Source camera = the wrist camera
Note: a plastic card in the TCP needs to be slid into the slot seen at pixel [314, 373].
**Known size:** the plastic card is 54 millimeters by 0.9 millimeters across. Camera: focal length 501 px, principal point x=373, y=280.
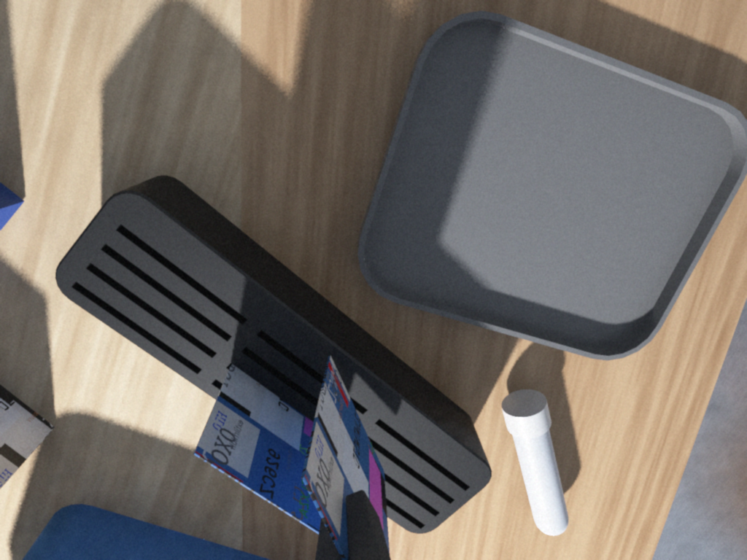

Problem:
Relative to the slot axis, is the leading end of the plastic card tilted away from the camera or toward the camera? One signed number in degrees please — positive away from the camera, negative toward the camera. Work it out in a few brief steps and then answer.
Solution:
Leading end at x=356, y=414
50 mm back along its center line: x=354, y=485
If it were straight, that would be at x=360, y=510
The difference has a component of 22.7 px toward the camera
At about 2.58 px/mm, that's 22.7 / 2.58 = 8.8 mm
Its rear end leans asin(8.8 / 50) = 10° that way, so its leading end points away from the camera
So: 10

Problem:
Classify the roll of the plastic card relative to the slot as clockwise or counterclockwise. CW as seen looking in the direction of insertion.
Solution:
clockwise

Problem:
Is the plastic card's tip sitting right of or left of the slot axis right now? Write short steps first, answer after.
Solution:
Leading end at x=356, y=414, slot at x=314, y=373
Gap along the axis ≈ 6.7 mm
Pushed straight in, it lands at x=356, y=405
Its miss has a component of 43.3 px right
Scale that way ≈ 2.45 px/mm
Offset = 43.3 / 2.45 = 17.7 mm
So: right

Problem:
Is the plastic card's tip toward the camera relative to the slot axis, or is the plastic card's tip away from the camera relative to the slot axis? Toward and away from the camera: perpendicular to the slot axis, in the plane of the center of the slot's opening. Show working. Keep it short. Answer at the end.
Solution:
Leading end at x=356, y=414, slot at x=314, y=373
Gap along the axis ≈ 6.7 mm
Pushed straight in, it lands at x=356, y=405
Its miss has a component of 30.6 px away from the camera
Scale that way ≈ 2.11 px/mm
Offset = 30.6 / 2.11 = 14.5 mm
So: away

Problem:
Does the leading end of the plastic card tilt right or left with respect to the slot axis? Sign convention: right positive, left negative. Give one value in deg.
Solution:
3
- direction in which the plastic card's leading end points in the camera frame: [-0.02, -0.17, 0.99]
